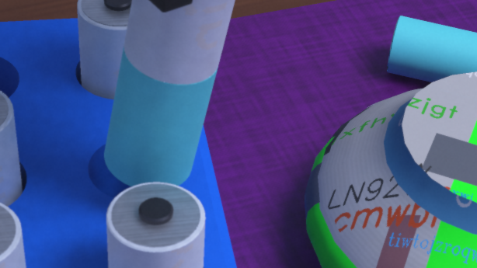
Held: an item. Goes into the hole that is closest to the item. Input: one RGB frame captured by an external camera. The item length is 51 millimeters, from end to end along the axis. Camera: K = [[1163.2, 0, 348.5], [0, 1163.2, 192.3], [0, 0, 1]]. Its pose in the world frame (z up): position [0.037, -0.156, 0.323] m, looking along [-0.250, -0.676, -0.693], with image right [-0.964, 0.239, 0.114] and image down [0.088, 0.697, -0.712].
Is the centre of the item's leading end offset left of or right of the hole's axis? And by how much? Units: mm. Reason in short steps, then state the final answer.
Bottom at (148, 161), hole at (136, 167)
Gap along the axis ≈ 6.8 mm
Pushed straight in, it lands at (148, 190)
Its miss has a component of 11.4 px right
Scale that way ≈ 6.02 px/mm
Offset = 11.4 / 6.02 = 1.9 mm
Answer: right, 1.9 mm
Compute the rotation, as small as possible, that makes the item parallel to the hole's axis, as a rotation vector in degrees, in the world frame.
[2, 9, 0]
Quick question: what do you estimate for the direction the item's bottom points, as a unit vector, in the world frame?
[0.15, -0.04, -0.99]
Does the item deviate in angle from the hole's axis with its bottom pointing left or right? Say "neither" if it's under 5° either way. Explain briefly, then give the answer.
Bottom at (148, 161)
20 mm back along its center line: (168, 67)
If it were straight, that would be at (147, 64)
The difference has a component of 21.1 px right
At about 6.69 px/mm, that's 21.1 / 6.69 = 3.2 mm
Its top leans asin(3.2 / 20) = 9° that way, so its bottom points left
Answer: left
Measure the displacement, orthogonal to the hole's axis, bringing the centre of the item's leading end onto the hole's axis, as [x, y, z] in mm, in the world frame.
[1.3, -5.8, 0.0]
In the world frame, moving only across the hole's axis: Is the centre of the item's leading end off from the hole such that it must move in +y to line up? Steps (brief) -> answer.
Move right ≈ -1.9 mm, along [-0.99, 0.11, 0.00]
Move away from the camera ≈ 5.6 mm, along [-0.11, -0.99, 0.00]
y: -1.9 × 0.11 + 5.6 × -0.99 = -5.8 mm
Answer: no
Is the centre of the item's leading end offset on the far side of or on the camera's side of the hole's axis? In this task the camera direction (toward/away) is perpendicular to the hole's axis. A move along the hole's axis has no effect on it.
camera's side
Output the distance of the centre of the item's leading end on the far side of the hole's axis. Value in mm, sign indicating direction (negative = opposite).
-5.6
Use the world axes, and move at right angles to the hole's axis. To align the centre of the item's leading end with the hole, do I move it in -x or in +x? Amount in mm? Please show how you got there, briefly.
Move right ≈ -1.9 mm, along [-0.99, 0.11, 0.00]
Move away from the camera ≈ 5.6 mm, along [-0.11, -0.99, 0.00]
x: -1.9 × -0.99 + 5.6 × -0.11 = 1.3 mm
Answer: +x, 1.3 mm
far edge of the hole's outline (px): (136, 136)
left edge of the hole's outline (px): (88, 168)
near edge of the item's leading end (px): (148, 192)
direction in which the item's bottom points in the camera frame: [-0.27, 0.69, 0.67]
